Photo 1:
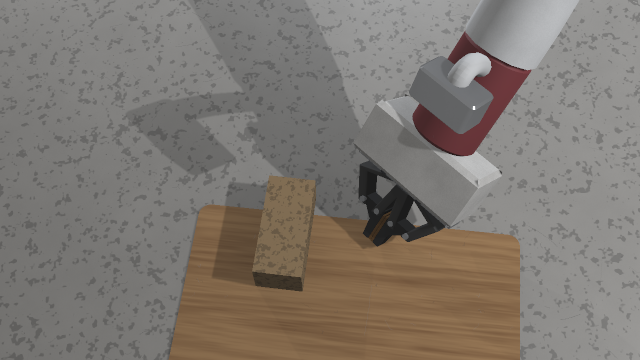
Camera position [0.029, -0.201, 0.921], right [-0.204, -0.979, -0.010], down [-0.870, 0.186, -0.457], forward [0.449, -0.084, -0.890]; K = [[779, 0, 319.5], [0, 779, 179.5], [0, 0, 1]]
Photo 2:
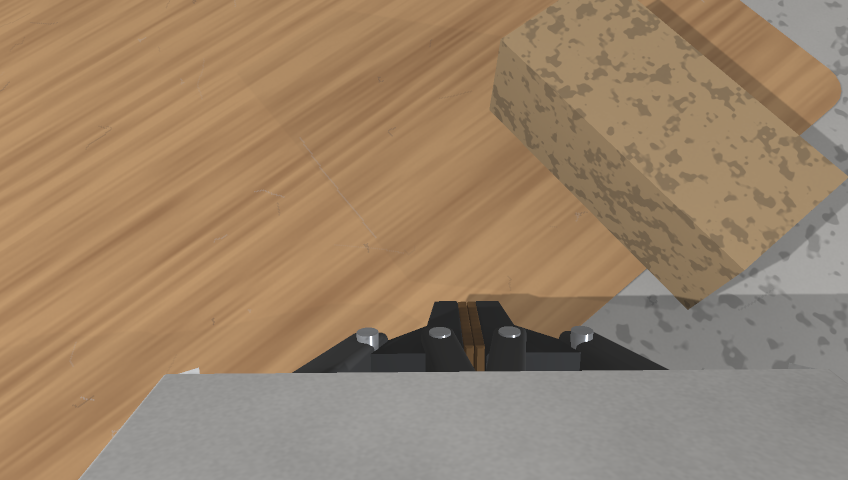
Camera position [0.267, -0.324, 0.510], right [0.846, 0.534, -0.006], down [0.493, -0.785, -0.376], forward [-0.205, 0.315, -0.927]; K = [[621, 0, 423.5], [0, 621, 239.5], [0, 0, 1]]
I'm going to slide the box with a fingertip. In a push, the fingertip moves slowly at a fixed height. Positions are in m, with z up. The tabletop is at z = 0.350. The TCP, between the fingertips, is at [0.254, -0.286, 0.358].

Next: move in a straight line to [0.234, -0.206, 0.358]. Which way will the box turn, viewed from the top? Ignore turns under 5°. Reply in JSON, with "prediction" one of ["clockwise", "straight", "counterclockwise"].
{"prediction": "clockwise"}

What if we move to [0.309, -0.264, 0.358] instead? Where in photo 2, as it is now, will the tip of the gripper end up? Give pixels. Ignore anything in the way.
[703, 369]
